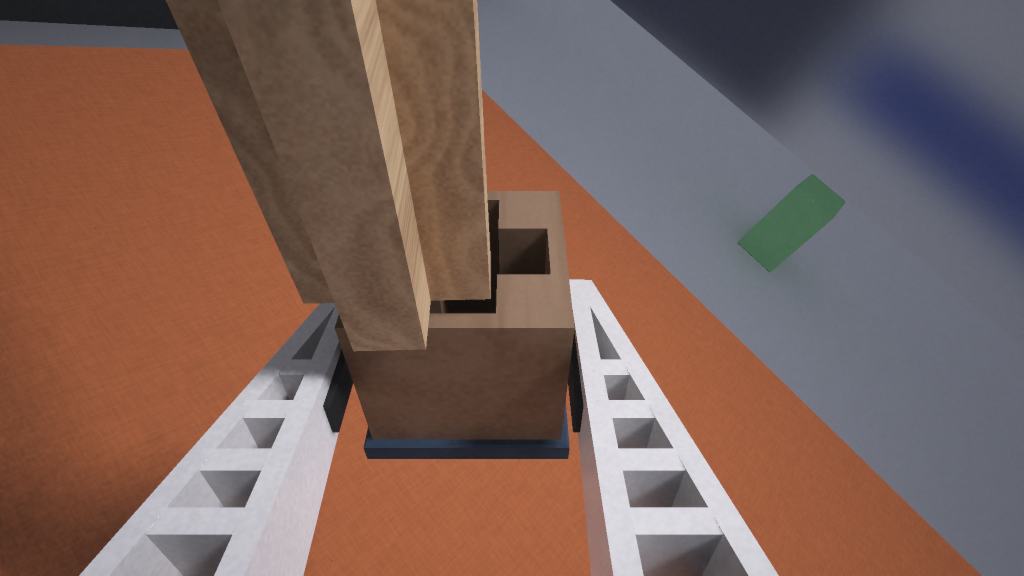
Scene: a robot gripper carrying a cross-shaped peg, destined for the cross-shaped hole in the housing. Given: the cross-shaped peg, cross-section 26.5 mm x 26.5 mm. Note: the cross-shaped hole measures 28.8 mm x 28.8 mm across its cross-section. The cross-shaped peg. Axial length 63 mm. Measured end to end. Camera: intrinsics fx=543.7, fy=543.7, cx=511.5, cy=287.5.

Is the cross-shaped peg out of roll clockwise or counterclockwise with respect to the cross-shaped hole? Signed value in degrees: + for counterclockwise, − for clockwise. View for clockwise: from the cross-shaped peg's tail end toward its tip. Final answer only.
1
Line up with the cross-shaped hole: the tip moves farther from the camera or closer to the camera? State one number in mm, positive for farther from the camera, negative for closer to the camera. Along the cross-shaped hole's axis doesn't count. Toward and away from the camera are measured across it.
8
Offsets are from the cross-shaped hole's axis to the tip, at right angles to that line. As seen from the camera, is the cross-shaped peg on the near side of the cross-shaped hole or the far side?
near
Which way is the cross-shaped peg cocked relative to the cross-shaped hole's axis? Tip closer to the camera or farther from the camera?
farther
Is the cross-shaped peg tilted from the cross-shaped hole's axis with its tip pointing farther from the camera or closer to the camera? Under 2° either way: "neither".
farther
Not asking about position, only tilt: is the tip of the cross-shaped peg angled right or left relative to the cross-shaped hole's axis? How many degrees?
1° right
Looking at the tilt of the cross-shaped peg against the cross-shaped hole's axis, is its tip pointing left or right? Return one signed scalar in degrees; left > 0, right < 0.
-1
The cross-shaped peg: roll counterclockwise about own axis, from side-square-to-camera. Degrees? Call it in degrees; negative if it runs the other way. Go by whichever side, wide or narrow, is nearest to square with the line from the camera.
-16
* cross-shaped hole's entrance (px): x=462, y=250
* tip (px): x=400, y=276
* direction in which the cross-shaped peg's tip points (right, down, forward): [0.01, 0.67, 0.74]
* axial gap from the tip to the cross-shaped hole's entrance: 4 mm
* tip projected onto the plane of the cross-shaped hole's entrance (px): x=404, y=293
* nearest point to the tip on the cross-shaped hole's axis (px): x=460, y=233
